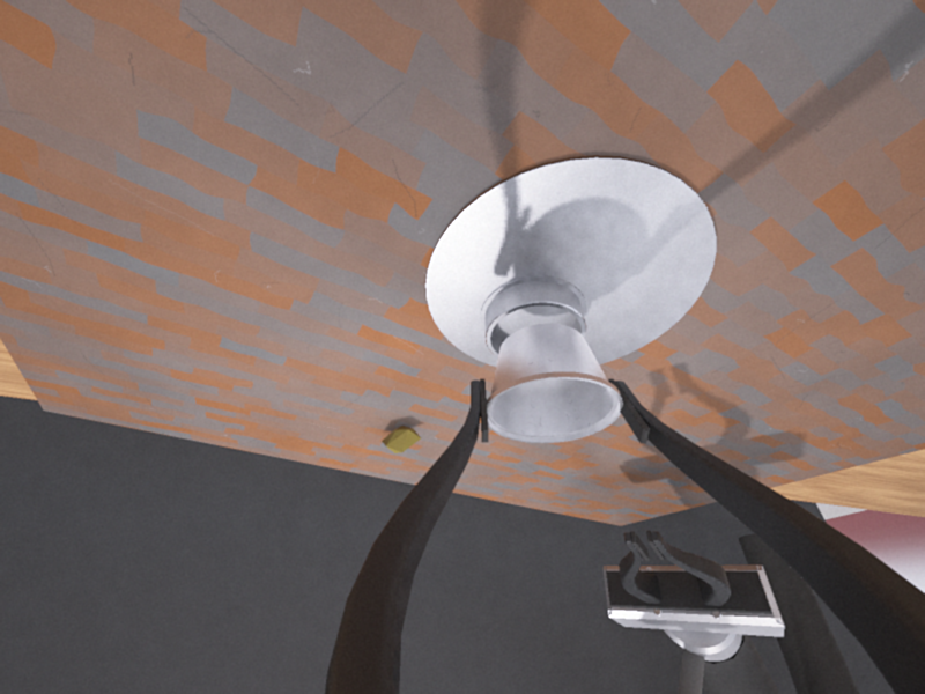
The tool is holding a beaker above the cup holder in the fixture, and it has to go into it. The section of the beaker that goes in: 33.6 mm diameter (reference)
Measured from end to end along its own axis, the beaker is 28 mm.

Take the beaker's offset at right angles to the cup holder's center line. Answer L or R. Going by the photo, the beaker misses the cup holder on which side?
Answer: R

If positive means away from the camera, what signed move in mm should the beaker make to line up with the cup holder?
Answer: +8.1 mm

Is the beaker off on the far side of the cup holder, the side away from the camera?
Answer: No

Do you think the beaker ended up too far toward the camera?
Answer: Yes
